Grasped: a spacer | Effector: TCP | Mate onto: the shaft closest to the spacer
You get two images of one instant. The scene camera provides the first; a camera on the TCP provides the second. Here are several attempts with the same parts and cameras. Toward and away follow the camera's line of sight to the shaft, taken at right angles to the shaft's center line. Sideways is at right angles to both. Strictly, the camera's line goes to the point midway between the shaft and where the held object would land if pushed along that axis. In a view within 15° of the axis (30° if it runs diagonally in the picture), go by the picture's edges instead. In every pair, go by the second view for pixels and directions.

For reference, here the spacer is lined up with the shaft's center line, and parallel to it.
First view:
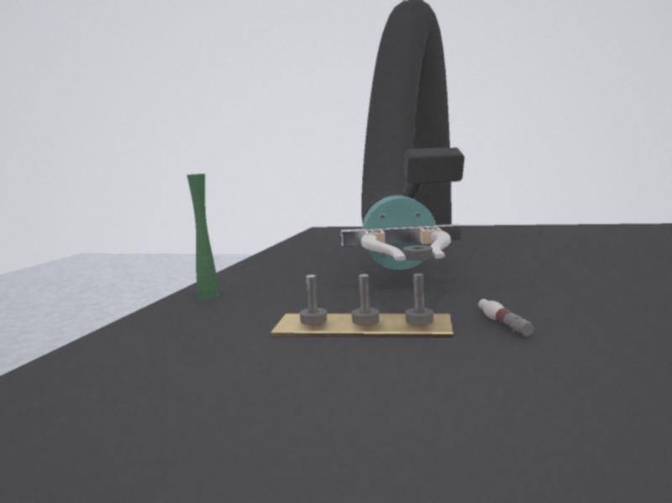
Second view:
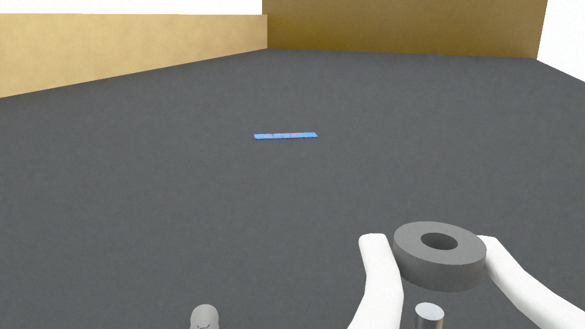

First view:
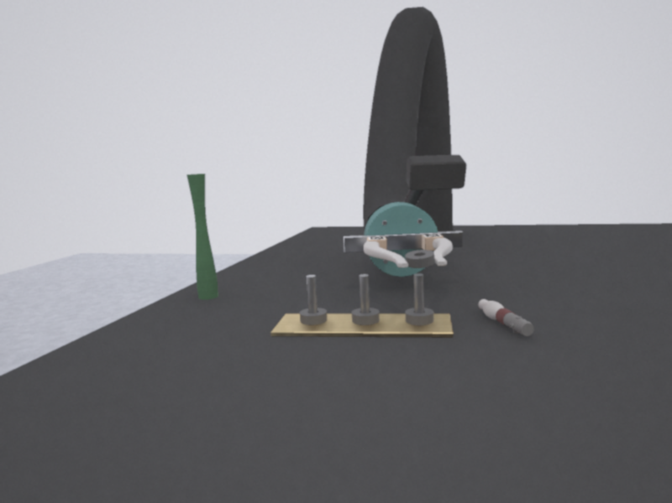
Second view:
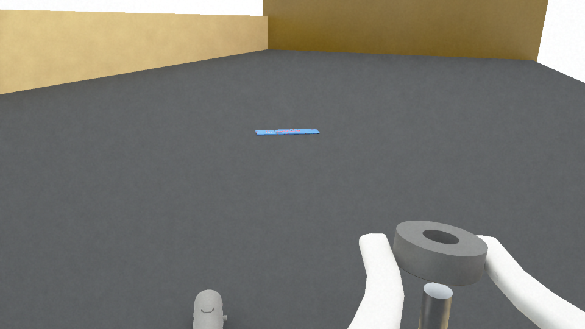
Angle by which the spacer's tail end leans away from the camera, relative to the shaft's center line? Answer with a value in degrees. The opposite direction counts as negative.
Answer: 7
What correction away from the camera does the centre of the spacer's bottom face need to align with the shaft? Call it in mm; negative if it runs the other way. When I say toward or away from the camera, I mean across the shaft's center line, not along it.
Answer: 2
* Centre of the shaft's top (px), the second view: (438, 290)
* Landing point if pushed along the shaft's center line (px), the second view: (431, 292)
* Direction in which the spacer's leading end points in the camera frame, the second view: [-0.11, 0.97, 0.23]

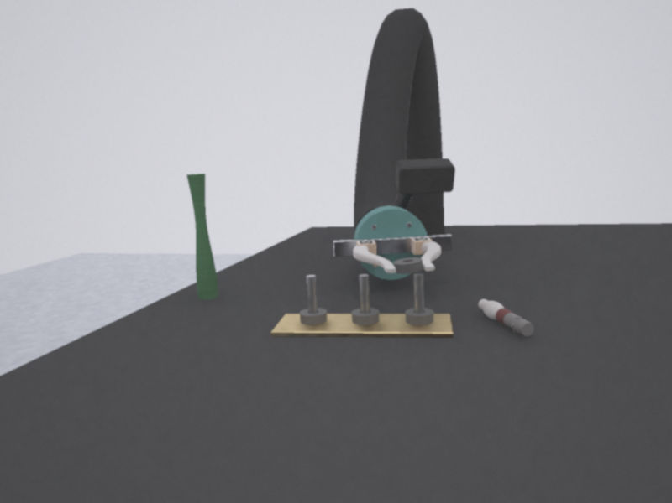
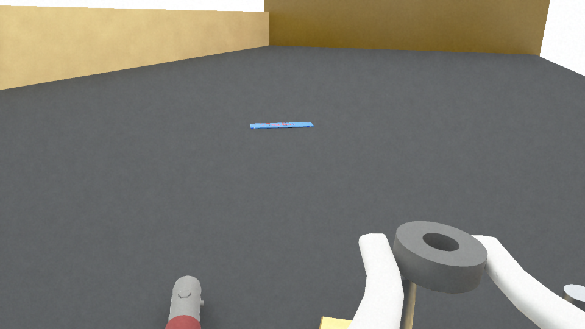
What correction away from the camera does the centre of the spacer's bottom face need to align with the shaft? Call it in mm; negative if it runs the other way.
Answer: 1
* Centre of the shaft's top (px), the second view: (403, 272)
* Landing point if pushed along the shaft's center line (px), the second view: (432, 278)
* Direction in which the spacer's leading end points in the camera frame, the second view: [-0.11, 0.94, 0.34]

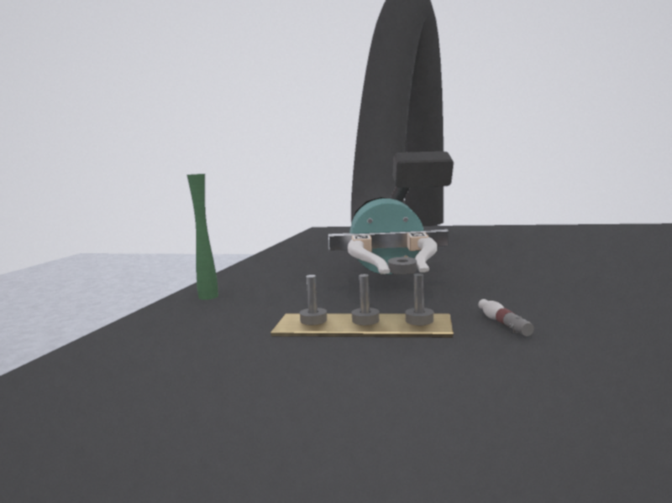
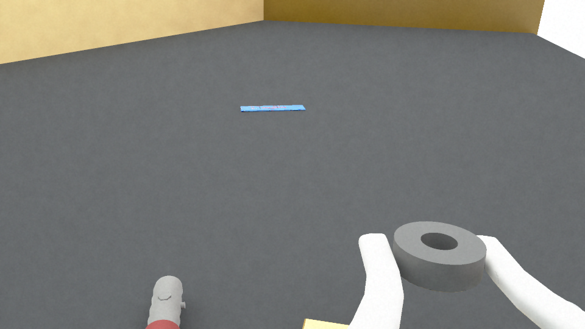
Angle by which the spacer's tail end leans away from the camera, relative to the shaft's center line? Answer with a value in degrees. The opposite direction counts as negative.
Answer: 3
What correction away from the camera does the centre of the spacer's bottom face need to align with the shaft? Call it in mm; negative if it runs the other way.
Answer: -5
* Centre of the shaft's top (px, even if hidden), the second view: (386, 284)
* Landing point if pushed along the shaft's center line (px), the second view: (433, 282)
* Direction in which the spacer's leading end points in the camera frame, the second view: [-0.01, 0.95, 0.32]
